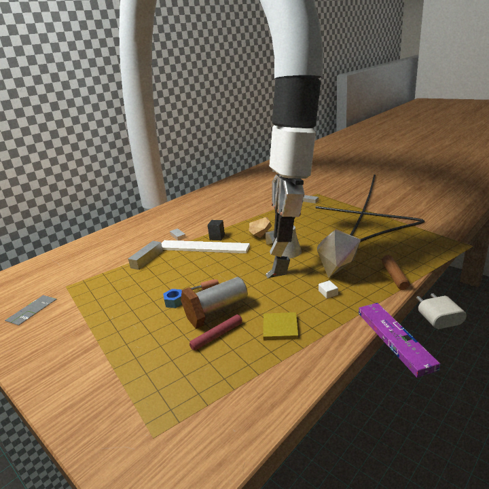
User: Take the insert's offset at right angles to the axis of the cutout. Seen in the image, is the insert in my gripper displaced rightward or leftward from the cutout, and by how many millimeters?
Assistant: Leftward, 11.7 mm
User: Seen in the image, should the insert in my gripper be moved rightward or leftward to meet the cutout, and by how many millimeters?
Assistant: Rightward, 11.7 mm
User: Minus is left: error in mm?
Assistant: -11.7 mm
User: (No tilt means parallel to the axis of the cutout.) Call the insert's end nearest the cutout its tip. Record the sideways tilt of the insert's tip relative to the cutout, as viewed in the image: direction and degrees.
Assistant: Left, 10.8°
